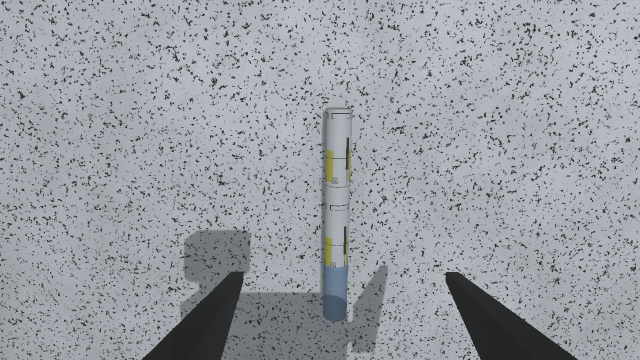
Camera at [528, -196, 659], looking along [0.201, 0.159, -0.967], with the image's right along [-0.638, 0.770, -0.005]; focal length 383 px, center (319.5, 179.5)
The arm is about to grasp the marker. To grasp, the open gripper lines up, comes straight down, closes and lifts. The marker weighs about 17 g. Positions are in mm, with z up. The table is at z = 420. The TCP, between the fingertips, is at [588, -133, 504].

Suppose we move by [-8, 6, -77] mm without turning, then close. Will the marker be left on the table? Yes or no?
No

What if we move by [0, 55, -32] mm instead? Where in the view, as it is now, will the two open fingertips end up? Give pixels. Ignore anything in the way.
[334, 304] and [498, 304]

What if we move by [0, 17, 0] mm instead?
[272, 296] and [471, 297]
